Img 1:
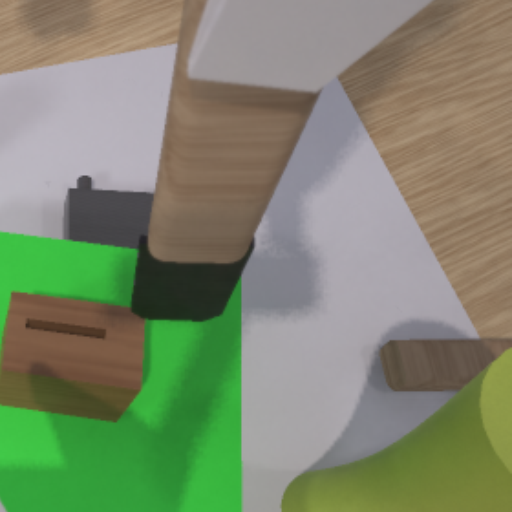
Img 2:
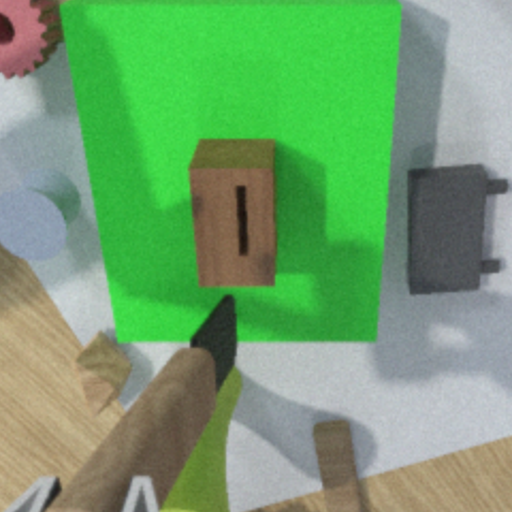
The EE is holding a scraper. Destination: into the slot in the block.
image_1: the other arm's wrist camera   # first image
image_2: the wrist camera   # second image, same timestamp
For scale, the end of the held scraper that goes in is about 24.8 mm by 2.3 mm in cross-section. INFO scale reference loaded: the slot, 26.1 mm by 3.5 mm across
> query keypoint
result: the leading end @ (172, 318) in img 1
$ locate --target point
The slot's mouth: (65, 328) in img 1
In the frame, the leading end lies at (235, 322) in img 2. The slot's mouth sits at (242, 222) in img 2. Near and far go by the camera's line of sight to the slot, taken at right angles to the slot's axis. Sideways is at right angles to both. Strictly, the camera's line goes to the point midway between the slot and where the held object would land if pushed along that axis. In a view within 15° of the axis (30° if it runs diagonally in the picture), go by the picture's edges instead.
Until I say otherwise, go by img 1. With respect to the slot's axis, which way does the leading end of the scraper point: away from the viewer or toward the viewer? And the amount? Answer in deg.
11° away
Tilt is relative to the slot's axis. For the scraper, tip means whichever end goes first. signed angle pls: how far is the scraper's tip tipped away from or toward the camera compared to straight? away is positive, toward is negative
+11°
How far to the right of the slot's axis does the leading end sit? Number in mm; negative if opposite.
+27
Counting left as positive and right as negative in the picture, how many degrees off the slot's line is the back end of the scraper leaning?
7°
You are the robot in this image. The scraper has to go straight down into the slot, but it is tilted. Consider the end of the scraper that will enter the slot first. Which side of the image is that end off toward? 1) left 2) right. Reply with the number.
2
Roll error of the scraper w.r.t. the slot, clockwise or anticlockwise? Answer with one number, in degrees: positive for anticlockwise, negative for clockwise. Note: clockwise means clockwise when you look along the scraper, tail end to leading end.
+1
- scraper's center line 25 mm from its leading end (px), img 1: (182, 287)
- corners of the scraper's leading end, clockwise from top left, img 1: (143, 315), (202, 318), (202, 321), (143, 319)
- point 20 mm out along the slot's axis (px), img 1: (76, 301)
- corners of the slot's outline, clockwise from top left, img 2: (235, 185), (245, 185), (248, 256), (239, 256)
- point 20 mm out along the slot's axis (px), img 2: (238, 244)
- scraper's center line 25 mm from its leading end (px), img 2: (219, 345)
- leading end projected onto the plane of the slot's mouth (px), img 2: (239, 293)
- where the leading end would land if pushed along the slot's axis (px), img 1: (152, 347)
